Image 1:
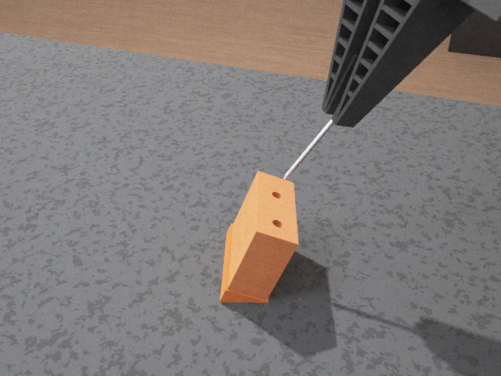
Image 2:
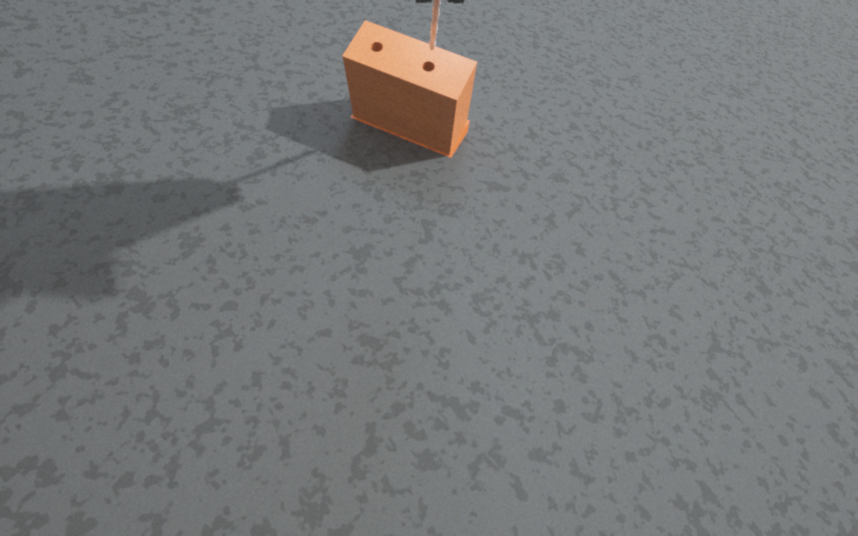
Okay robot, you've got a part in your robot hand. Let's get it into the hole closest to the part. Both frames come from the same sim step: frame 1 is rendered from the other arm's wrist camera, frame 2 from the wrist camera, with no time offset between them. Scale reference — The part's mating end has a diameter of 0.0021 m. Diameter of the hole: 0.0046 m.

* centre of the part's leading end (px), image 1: [283, 180]
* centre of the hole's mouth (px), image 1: [276, 195]
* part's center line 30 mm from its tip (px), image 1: [326, 128]
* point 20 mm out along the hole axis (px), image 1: [294, 159]
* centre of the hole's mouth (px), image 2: [428, 66]
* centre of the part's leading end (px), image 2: [431, 50]
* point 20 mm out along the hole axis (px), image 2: [430, 21]
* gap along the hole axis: 7.8 mm
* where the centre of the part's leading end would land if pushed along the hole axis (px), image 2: [430, 66]
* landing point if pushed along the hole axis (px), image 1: [276, 193]
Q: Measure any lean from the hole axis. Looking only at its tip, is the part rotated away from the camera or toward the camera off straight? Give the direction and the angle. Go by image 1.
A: Toward the camera, 12°
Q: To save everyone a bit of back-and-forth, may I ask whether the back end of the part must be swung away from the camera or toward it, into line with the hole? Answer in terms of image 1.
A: Toward
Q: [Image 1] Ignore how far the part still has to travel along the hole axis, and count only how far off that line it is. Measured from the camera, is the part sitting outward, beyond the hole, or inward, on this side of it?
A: Outward
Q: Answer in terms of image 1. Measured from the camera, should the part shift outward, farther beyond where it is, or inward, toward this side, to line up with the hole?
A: Inward
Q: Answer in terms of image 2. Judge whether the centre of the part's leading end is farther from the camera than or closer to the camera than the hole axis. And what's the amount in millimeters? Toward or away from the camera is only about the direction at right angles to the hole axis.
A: closer, 0.2 mm
